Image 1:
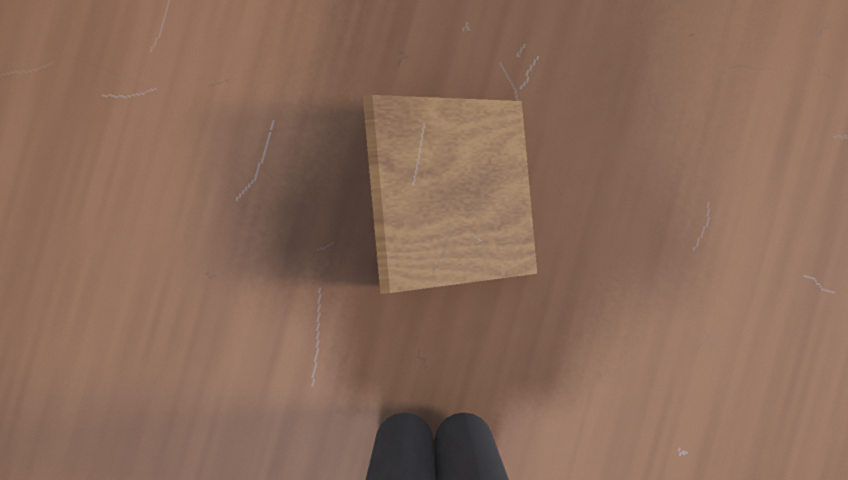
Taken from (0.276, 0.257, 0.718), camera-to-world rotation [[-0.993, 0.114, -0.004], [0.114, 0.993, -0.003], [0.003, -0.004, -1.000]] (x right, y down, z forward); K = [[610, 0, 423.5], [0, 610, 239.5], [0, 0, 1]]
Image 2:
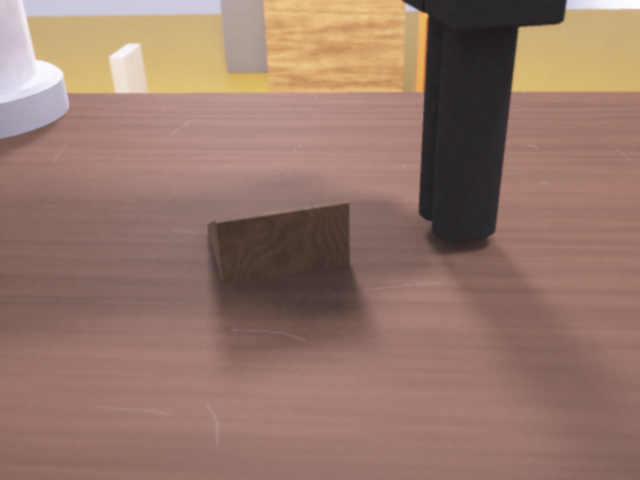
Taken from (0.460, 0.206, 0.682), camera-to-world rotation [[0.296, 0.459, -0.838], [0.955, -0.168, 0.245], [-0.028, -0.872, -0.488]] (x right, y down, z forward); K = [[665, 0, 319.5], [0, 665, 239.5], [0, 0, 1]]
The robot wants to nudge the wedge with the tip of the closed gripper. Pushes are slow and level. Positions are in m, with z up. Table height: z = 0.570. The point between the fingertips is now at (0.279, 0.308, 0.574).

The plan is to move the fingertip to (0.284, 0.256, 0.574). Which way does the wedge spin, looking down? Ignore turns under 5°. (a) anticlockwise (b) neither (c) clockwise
c

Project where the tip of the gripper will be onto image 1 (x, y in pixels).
(391, 240)

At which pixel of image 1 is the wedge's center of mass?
(435, 194)
